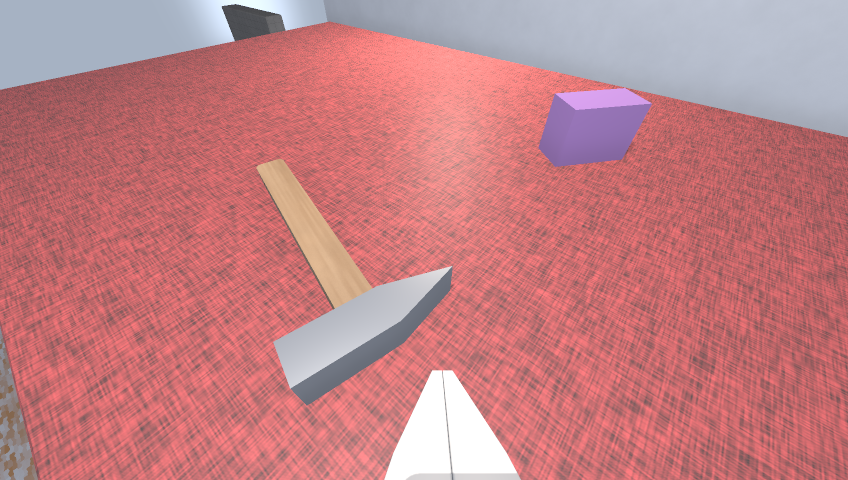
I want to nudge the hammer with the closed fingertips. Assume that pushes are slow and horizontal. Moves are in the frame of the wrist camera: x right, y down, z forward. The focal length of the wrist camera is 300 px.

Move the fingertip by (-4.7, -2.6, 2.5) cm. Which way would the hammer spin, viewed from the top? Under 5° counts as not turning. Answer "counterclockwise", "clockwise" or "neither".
neither
